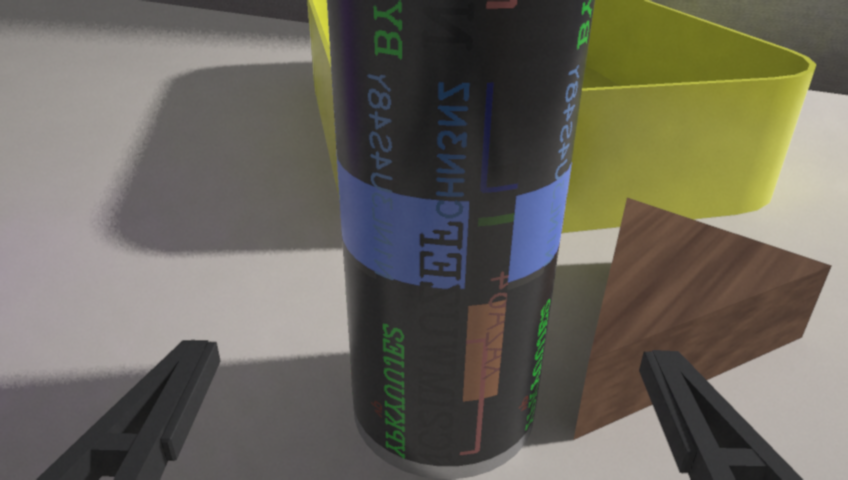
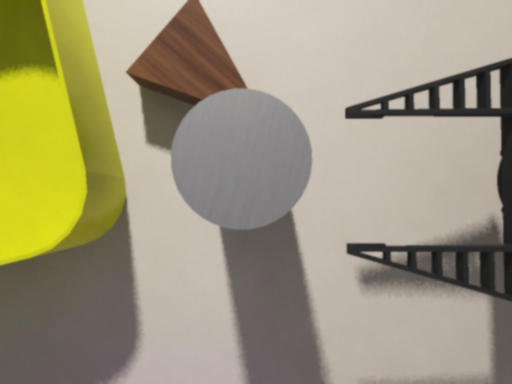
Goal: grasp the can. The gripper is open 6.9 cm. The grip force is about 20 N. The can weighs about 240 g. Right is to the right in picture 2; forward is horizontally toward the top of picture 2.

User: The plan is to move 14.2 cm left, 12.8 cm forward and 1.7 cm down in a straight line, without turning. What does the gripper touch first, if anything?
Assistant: The can
